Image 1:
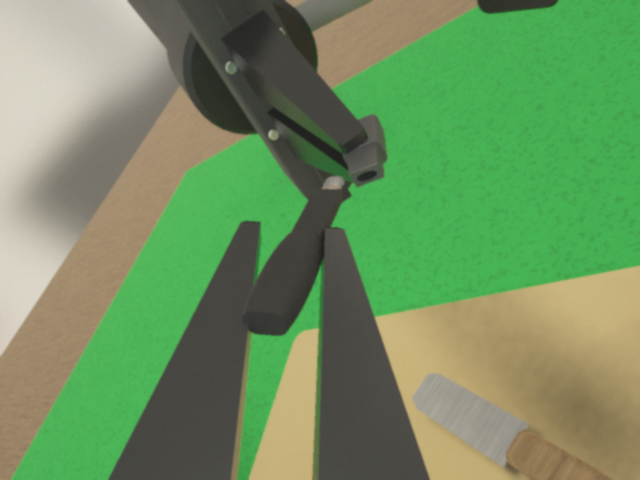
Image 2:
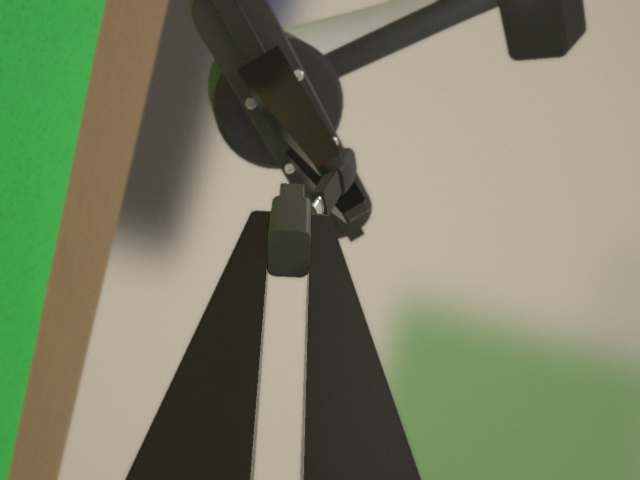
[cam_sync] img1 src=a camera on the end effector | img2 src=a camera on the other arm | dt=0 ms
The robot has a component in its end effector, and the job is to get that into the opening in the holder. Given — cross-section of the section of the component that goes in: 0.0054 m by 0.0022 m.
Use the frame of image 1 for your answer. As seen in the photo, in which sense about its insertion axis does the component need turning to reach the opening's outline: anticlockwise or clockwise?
anticlockwise

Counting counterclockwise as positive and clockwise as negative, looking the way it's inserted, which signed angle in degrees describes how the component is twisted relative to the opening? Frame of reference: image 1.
-16°

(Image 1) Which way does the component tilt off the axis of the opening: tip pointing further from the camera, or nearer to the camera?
further

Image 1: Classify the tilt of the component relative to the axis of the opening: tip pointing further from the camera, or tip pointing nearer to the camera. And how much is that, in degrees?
9 degrees further

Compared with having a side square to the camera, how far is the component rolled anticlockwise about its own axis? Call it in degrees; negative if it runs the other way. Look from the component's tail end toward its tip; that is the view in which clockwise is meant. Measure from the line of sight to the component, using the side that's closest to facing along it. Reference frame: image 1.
+31

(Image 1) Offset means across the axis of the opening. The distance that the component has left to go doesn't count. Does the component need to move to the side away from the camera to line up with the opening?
Yes

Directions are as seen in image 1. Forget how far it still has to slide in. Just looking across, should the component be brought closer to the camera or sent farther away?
farther away

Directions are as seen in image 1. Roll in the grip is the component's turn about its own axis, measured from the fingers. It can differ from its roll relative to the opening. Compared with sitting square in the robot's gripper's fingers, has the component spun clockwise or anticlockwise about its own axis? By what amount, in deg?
14 degrees anticlockwise

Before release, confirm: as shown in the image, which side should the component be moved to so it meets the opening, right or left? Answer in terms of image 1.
Right

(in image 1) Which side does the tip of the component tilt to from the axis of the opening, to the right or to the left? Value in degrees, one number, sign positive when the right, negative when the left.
+14

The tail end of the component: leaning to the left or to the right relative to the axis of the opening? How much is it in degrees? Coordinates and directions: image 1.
14 degrees left
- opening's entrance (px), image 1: (366, 176)
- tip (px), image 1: (335, 179)
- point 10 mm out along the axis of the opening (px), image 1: (368, 198)
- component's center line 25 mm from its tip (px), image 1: (311, 229)
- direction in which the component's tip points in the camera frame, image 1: [0.26, -0.56, 0.78]
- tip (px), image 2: (313, 215)
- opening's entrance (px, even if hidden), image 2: (291, 199)
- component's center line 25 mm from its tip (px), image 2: (330, 187)
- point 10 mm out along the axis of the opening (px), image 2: (292, 180)
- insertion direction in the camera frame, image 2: [0.02, 0.55, -0.84]
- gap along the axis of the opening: 5 mm
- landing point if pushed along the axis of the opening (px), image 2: (313, 224)
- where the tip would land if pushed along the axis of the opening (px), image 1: (335, 169)
